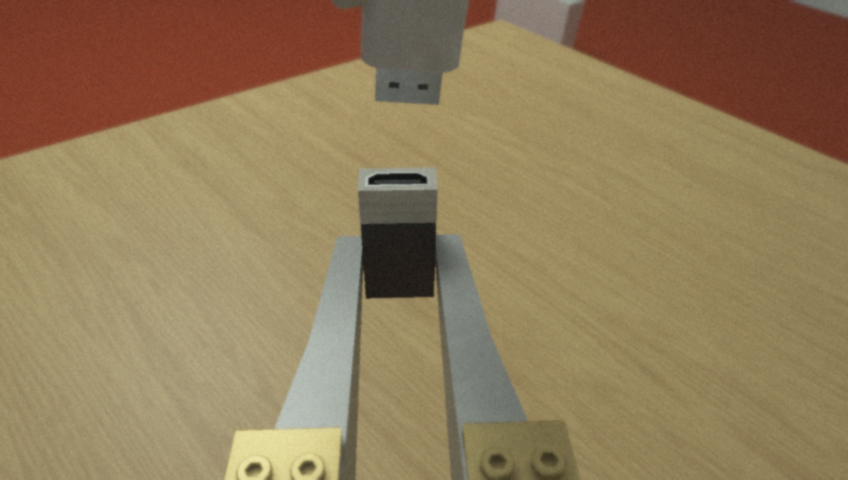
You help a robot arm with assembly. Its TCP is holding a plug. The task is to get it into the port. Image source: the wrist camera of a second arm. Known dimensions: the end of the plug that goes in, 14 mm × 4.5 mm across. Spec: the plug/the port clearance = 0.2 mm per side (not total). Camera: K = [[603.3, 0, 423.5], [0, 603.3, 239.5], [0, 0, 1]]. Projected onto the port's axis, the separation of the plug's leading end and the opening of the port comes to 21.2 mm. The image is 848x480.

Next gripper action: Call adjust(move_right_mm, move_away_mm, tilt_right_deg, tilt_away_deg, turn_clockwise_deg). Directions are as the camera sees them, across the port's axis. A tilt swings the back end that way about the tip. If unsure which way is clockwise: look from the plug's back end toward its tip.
adjust(-2.3, 0.0, -5, 2, 1)
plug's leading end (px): [406, 98]
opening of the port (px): [397, 178]
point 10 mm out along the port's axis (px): [397, 143]
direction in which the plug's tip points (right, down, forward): [-0.10, 0.74, 0.66]
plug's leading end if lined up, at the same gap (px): [396, 98]
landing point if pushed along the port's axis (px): [407, 178]
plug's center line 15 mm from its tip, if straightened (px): [406, 31]
